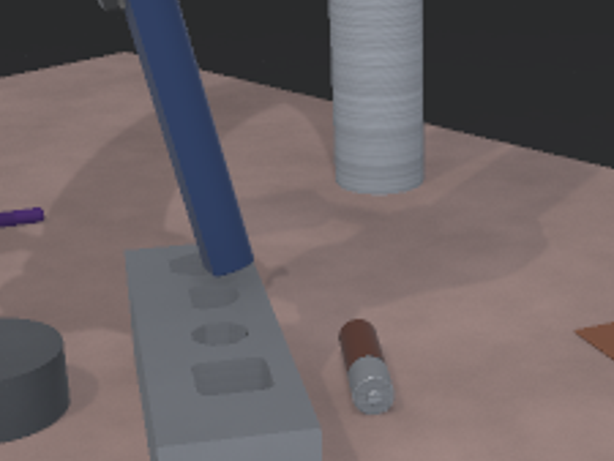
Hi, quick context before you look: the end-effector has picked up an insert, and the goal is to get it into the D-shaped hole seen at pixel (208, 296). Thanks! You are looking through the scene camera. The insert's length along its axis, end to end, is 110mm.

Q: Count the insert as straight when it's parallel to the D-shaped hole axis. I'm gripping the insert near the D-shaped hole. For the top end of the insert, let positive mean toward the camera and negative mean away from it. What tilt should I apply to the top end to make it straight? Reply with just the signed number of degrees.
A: 7
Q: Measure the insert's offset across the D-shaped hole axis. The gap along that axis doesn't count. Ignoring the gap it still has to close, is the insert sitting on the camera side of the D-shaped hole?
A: No
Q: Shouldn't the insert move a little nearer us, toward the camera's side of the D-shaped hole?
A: Yes
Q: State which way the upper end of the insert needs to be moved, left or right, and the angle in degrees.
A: Right, 13 degrees
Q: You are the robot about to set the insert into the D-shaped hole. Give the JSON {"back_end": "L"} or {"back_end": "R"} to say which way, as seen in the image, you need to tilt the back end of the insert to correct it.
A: {"back_end": "R"}
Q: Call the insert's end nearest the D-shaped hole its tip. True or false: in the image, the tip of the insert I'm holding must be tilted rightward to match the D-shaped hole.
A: False
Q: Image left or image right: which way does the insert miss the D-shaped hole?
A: Image right
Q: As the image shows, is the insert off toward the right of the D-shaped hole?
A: Yes
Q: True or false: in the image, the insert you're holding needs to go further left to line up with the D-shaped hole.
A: True
